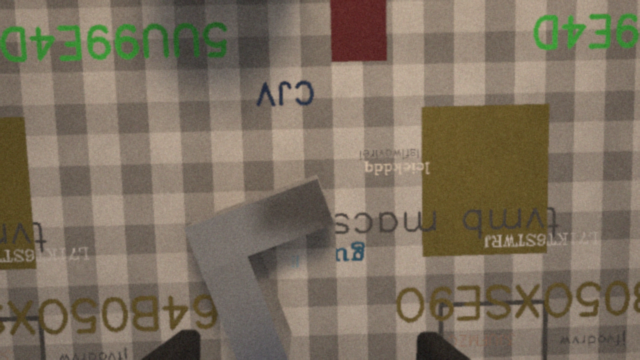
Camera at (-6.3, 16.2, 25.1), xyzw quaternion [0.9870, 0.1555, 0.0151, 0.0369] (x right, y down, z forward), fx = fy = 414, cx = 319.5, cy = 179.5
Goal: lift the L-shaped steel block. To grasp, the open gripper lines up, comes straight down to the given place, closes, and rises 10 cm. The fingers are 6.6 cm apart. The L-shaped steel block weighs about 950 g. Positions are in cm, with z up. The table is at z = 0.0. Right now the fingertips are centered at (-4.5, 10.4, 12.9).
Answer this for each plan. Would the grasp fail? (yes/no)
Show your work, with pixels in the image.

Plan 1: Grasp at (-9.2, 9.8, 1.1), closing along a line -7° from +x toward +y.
Open fingertips: (178, 212) and (281, 259)
Their height above the table: 1.1 cm
Way in: clear.
The fingers overlap it by 2.3 cm from their tips.
Width at the pads: 4.3 cm
Once gripped, the pads press on it about 20° from head-on.
Weight: about 950 g
Center of mass: (257, 259), 1.8 cm horizontally from the middle of where it's gripped
The pads can hold that.
Answer: no
